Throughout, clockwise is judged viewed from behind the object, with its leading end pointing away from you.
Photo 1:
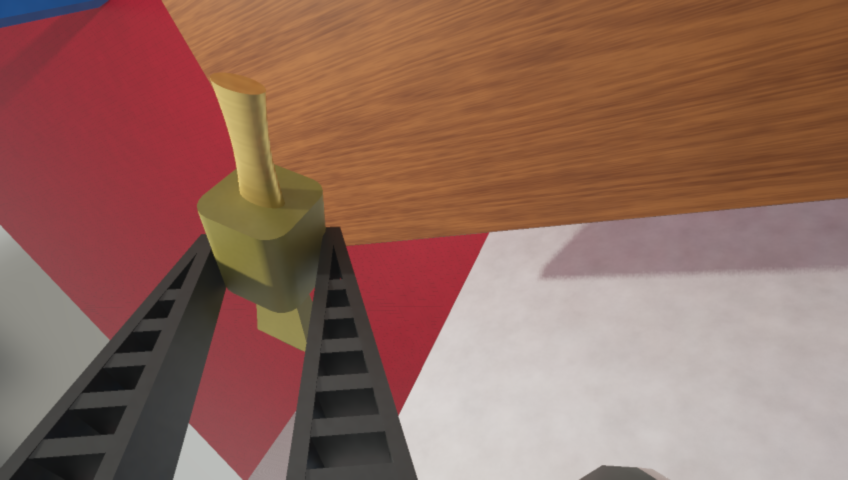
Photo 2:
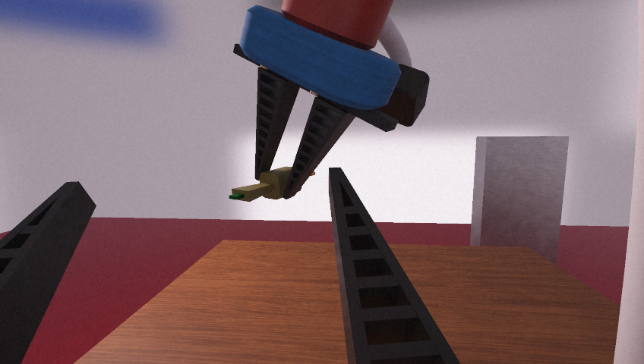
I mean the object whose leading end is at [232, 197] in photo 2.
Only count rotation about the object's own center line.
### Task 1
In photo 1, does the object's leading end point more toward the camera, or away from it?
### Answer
Away

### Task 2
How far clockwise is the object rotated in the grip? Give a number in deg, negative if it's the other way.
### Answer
28
